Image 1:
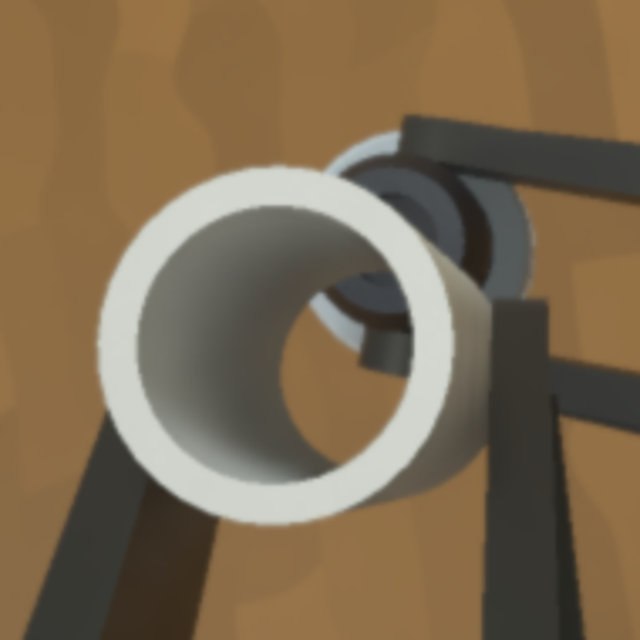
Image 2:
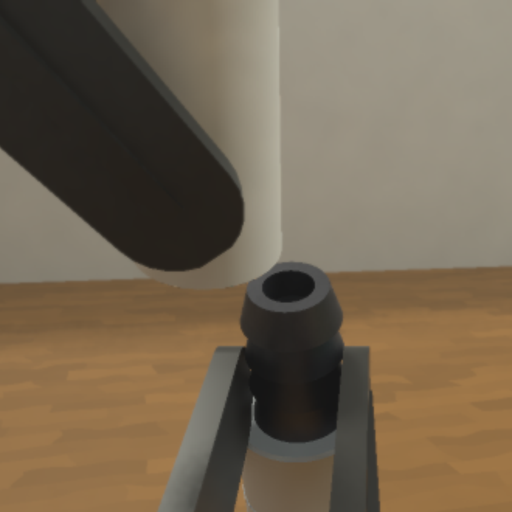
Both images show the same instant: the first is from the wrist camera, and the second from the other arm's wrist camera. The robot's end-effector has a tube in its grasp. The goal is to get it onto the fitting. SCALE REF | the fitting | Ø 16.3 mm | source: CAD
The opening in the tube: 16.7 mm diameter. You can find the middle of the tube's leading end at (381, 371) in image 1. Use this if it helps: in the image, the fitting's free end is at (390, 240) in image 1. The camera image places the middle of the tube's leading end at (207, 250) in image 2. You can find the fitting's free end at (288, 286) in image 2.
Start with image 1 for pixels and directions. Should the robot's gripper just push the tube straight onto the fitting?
No. Swing the tube's rear end 3° right and 5° down in the image, pivoting on its leading end. Move the tube 11.1 mm up in the image. Then guide it straight on.
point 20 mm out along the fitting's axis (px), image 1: (368, 232)
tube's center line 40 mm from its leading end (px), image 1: (287, 347)
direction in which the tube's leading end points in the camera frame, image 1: [0.04, 0.07, 1.00]
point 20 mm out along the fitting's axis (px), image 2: (277, 169)
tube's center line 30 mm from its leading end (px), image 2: (192, 40)
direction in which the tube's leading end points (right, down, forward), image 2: [-0.07, 0.77, 0.63]
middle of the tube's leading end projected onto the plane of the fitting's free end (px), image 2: (215, 293)
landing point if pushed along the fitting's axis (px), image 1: (389, 368)
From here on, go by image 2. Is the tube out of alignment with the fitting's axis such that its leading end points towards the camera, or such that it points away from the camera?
towards
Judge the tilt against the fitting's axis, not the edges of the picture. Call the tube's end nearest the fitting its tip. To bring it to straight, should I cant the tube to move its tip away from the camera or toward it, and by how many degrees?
Tip away from the camera, 3°
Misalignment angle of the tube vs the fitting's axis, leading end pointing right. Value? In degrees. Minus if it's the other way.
-5
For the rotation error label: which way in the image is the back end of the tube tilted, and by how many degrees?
Right, 5°
